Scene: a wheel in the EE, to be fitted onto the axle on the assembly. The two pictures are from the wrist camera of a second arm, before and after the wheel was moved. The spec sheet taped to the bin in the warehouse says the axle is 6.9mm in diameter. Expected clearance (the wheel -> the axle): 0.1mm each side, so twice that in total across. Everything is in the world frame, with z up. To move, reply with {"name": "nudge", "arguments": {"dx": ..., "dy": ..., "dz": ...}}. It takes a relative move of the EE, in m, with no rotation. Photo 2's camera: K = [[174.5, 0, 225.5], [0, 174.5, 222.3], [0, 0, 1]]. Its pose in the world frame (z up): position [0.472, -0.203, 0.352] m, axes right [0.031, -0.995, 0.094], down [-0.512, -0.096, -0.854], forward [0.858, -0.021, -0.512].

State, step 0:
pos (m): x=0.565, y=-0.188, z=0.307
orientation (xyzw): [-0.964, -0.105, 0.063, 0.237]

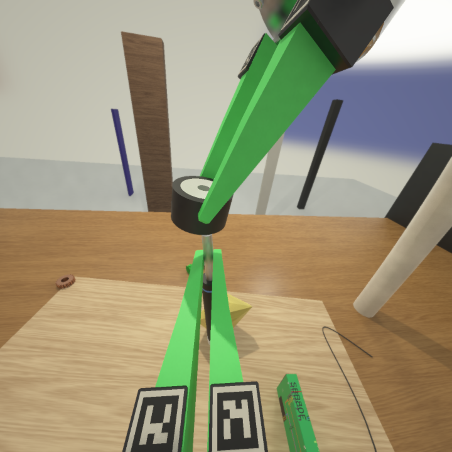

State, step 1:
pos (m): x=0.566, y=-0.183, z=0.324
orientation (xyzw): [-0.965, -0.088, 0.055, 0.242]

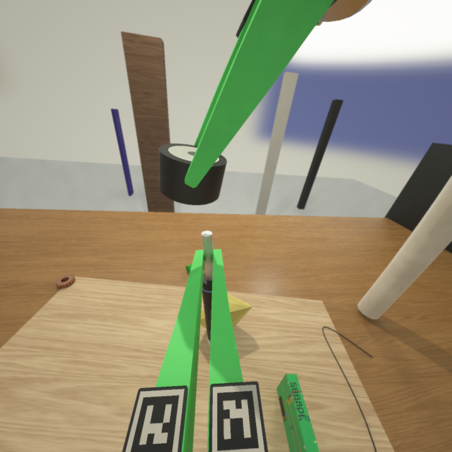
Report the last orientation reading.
[-0.965, -0.088, 0.055, 0.242]

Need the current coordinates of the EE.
x=0.566, y=-0.183, z=0.324
